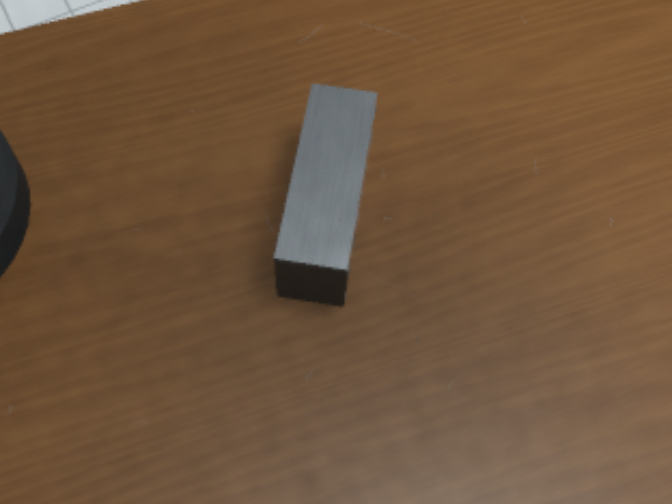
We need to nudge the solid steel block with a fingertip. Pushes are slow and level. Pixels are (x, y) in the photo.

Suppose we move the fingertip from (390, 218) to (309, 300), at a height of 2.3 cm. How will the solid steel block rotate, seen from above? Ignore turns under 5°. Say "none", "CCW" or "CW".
CW
